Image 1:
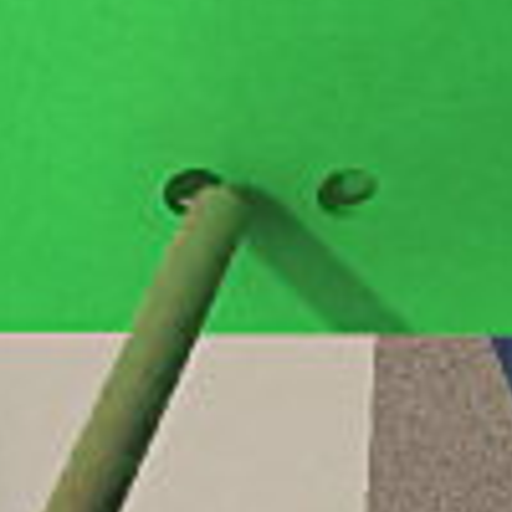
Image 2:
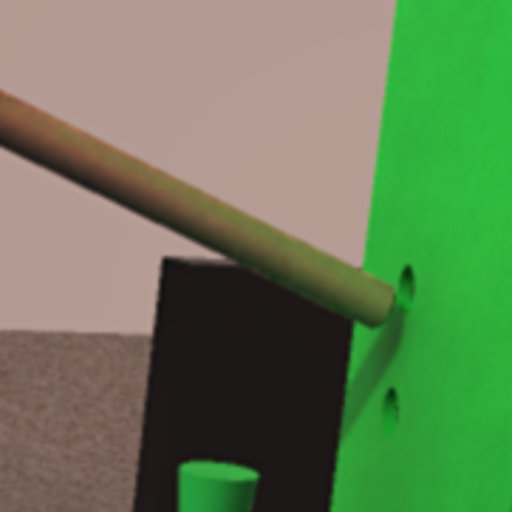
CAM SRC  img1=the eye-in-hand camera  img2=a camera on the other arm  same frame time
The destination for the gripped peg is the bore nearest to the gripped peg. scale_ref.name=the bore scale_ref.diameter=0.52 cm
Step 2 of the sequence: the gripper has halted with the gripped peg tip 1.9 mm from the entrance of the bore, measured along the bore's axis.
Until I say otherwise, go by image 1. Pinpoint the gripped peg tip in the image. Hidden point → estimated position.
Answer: [222, 207]
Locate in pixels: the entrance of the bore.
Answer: [194, 193]
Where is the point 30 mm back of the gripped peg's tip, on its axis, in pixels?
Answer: [104, 462]
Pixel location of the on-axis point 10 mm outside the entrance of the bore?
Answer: [201, 274]
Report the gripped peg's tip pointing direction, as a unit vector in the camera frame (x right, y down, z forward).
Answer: [0.34, -0.54, 0.77]
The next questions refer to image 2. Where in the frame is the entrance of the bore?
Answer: [405, 290]
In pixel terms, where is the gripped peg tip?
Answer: [385, 309]
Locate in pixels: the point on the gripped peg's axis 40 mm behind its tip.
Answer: [32, 134]
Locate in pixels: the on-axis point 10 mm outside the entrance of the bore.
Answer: [312, 281]
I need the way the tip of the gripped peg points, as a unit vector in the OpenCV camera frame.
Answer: [0.84, 0.41, 0.35]
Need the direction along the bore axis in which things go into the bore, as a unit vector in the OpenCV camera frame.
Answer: [0.94, 0.08, 0.33]
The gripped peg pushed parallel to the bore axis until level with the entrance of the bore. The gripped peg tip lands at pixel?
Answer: [403, 311]
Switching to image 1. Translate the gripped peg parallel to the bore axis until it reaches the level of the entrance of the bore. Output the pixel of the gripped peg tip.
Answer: [221, 192]
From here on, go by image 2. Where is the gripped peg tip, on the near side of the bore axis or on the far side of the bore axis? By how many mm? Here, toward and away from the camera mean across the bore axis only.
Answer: Far side, 0.1 mm
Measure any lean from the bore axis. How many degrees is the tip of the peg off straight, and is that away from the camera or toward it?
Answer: 2°, away from the camera
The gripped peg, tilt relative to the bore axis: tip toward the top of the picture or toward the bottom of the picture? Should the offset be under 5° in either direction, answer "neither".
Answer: Down
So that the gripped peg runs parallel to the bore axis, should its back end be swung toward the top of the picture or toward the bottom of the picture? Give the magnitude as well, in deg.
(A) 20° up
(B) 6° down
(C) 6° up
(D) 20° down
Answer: D
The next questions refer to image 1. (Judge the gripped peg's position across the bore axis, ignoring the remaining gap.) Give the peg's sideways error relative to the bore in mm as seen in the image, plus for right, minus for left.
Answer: +2.2 mm
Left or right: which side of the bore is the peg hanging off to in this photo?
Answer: right
